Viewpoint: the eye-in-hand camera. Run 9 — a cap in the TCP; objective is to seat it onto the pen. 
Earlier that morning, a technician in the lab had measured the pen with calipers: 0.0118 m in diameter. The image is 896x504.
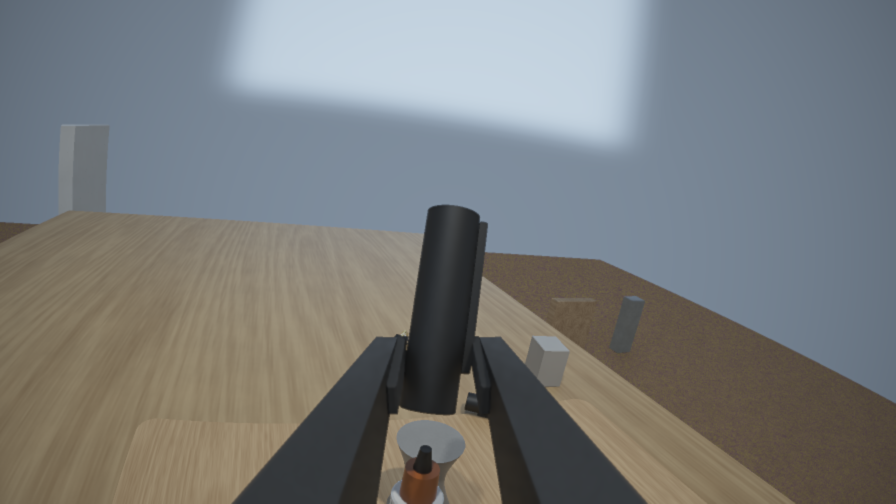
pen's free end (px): (426, 448)
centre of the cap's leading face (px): (427, 410)
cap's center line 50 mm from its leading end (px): (451, 235)
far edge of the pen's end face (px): (426, 445)
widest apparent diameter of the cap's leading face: 57 px
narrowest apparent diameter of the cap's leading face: 7 px
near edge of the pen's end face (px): (425, 452)
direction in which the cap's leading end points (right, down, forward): [-0.13, 0.96, -0.25]
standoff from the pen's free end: 14.9 mm
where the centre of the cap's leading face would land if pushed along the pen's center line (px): (420, 450)
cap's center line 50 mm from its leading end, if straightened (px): (457, 231)
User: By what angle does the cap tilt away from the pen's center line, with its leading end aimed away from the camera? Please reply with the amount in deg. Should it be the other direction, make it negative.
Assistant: -27.6
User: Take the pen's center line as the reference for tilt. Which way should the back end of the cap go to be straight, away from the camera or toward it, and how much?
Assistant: Toward the camera, 27.6 degrees.
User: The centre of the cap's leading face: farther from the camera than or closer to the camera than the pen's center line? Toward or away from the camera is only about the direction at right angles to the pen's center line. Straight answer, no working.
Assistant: closer
